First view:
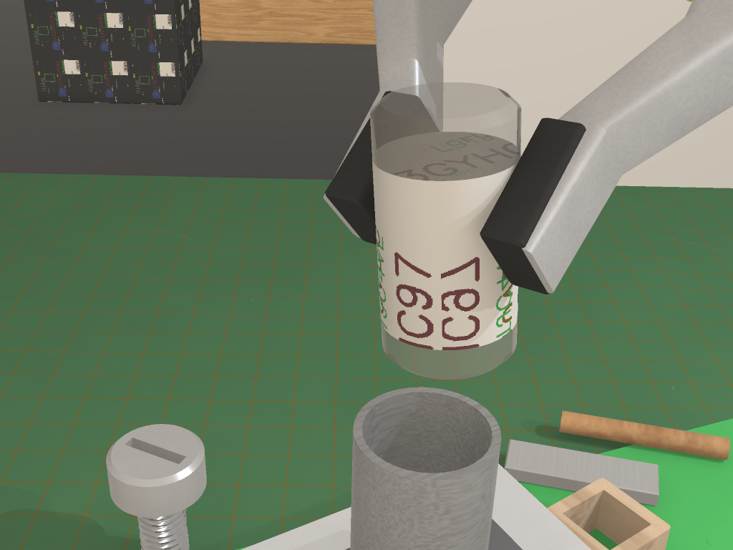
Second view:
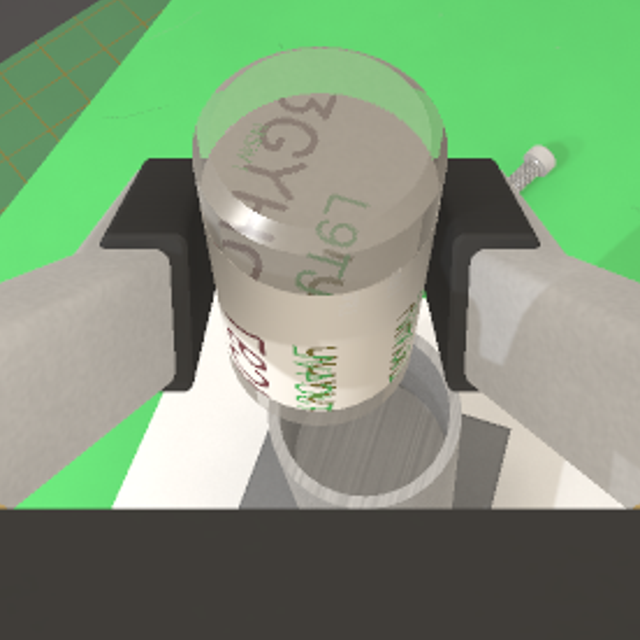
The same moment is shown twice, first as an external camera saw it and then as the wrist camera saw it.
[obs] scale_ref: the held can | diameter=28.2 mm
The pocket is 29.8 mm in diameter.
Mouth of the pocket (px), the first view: [427, 430]
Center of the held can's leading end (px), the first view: [449, 348]
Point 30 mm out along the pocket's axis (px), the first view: [435, 317]
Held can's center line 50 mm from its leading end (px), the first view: [445, 119]
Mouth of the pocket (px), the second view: [363, 408]
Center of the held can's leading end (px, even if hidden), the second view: [320, 341]
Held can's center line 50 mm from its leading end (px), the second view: [320, 152]
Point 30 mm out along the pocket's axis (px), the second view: [354, 340]
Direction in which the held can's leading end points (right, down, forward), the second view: [0.00, 0.57, 0.82]
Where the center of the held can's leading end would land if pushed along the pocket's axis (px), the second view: [332, 398]
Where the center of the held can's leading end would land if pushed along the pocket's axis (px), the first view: [441, 444]

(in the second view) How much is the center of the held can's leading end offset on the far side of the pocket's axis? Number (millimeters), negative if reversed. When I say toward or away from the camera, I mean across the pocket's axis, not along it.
2.8

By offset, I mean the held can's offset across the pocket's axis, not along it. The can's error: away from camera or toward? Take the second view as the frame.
Away from the camera.

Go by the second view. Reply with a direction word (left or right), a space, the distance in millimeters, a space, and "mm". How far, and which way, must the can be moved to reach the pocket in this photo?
right 5.1 mm

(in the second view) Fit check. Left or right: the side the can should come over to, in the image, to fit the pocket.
Right

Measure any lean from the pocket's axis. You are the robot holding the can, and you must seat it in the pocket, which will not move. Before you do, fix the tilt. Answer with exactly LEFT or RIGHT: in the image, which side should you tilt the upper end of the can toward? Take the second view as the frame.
LEFT

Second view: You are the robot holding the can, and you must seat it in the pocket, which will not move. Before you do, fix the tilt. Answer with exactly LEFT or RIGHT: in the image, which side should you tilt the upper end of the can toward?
LEFT

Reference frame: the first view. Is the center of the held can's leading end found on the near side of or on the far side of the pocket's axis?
Near side

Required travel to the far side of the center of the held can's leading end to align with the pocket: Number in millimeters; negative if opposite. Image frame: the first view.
4.7
